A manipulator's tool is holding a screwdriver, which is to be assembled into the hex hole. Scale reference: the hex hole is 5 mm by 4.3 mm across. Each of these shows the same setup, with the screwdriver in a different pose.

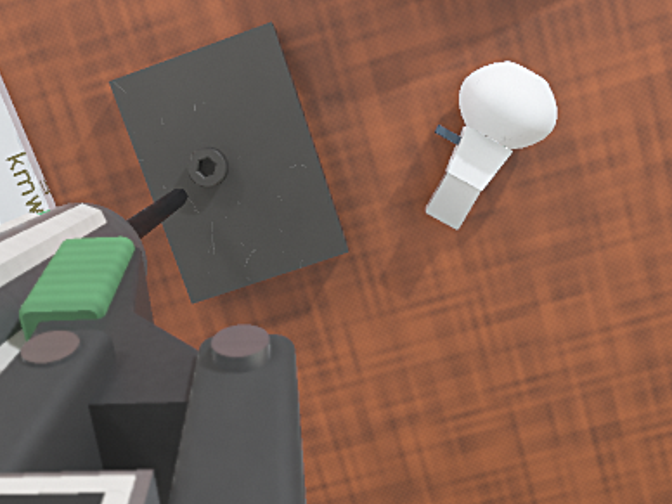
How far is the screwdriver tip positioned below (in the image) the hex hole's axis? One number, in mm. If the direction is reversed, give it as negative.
7
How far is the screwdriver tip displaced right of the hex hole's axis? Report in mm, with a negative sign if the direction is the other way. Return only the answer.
-6
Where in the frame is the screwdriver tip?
[179, 196]
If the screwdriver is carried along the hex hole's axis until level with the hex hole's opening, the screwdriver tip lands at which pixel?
[182, 195]

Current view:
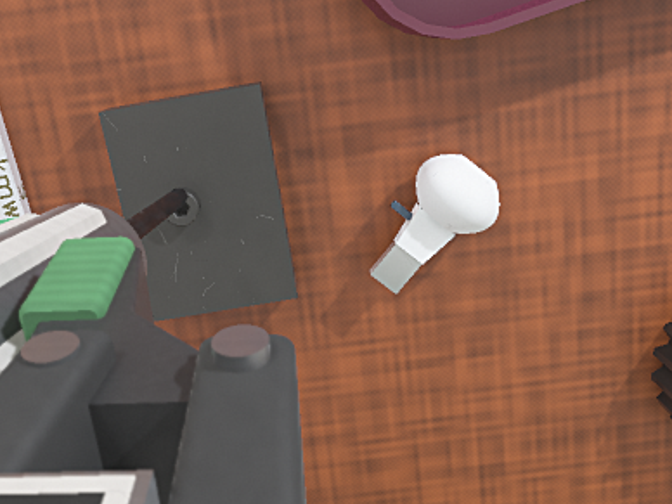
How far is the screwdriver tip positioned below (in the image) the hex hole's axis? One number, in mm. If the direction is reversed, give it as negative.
-7
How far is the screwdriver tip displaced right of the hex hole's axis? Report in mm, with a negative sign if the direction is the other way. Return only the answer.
2
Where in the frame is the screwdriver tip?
[179, 196]
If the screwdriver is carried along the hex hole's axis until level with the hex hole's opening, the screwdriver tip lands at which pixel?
[188, 183]

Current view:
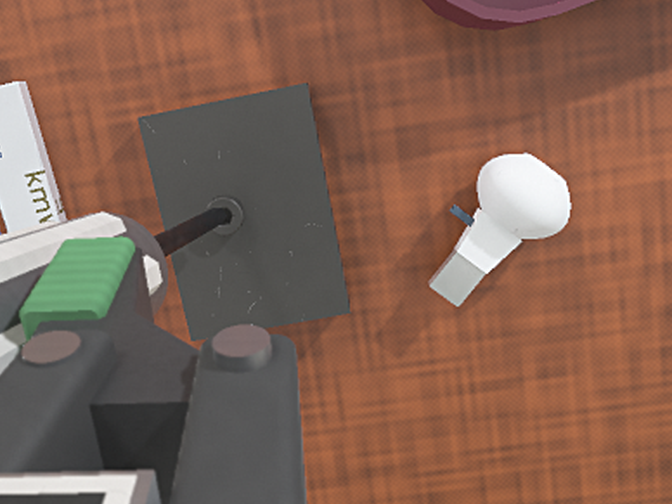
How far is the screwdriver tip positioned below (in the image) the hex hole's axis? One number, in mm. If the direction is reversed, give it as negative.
-1
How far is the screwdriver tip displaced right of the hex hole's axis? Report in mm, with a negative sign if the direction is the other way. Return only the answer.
-1
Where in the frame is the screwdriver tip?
[218, 215]
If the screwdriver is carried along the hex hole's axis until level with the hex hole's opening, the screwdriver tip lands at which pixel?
[220, 212]

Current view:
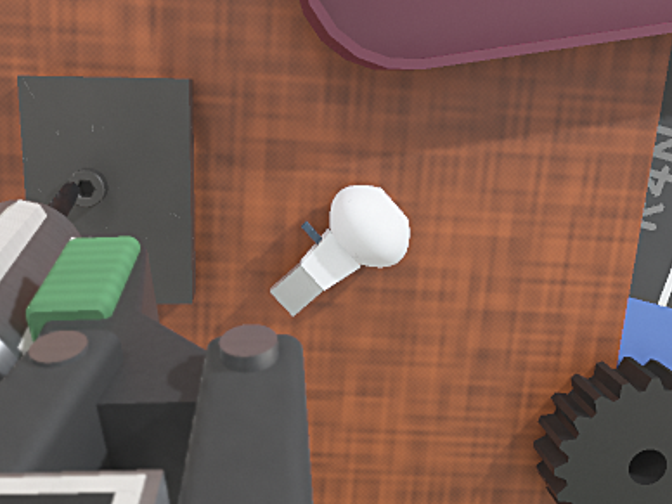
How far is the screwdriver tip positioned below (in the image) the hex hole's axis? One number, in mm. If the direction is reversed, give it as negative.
-1
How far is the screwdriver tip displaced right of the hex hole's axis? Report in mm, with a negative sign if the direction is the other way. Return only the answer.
-1
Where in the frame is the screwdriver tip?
[71, 190]
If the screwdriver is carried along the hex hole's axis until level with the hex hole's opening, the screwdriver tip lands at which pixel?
[81, 183]

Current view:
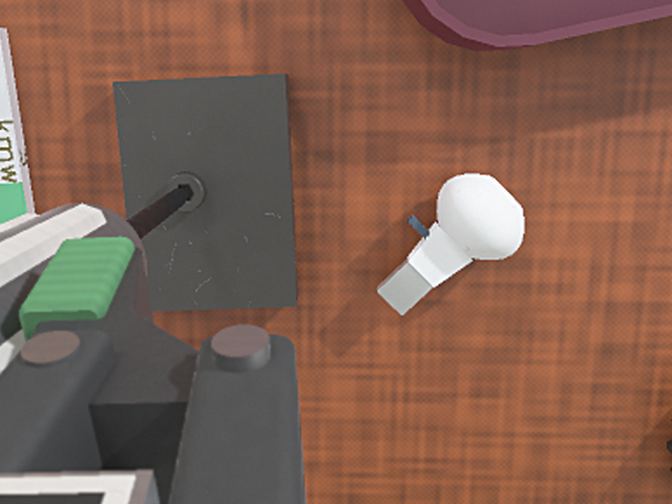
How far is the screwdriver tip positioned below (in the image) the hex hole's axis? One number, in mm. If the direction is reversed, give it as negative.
0
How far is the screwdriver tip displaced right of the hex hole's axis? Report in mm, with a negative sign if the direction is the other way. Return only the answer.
0
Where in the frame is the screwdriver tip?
[179, 196]
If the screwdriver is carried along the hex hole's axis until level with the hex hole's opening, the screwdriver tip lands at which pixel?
[184, 193]

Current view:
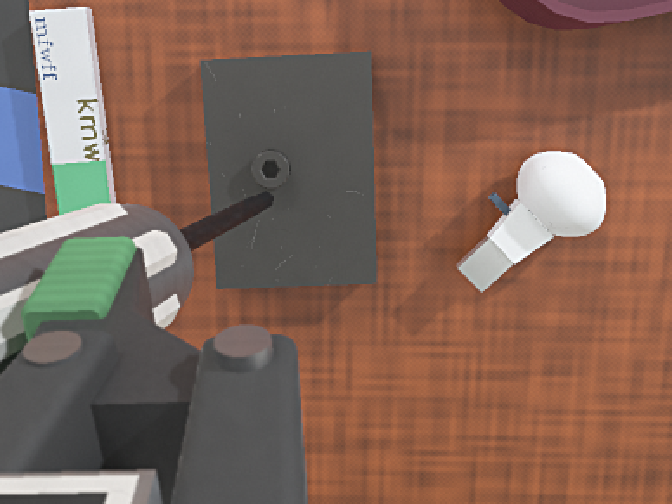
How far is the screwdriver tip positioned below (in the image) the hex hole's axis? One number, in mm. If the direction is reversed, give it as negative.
6
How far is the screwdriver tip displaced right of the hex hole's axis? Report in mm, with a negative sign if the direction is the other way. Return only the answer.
0
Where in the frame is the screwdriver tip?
[265, 199]
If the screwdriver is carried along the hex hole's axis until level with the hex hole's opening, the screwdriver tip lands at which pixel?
[269, 192]

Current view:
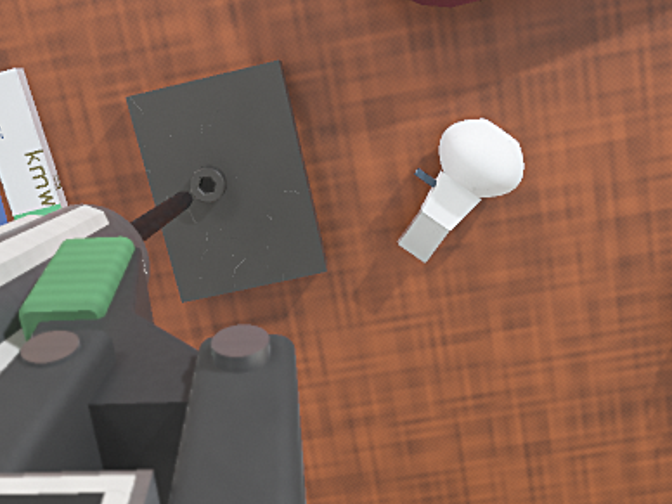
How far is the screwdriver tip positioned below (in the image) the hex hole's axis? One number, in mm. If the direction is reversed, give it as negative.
0
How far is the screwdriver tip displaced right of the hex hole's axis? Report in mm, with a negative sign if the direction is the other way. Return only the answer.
-2
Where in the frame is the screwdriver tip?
[184, 199]
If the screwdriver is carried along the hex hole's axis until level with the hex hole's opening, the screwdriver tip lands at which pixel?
[200, 186]

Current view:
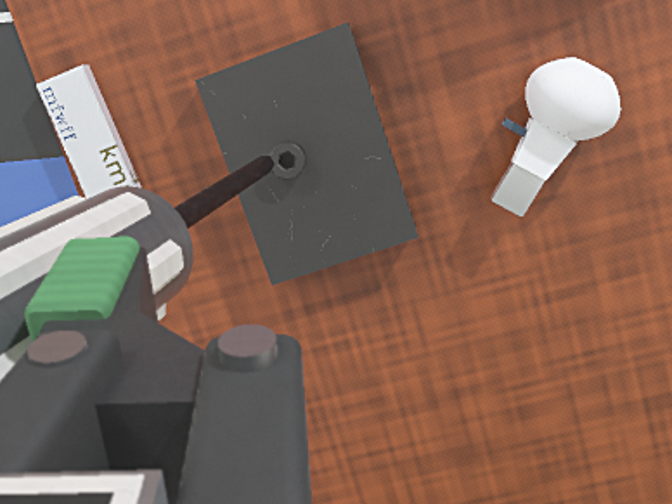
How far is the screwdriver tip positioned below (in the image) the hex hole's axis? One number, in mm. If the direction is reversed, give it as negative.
-2
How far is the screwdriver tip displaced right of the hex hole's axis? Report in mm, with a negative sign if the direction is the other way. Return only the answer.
-3
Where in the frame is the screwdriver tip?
[266, 163]
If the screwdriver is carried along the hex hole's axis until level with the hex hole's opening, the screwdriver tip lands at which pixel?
[277, 153]
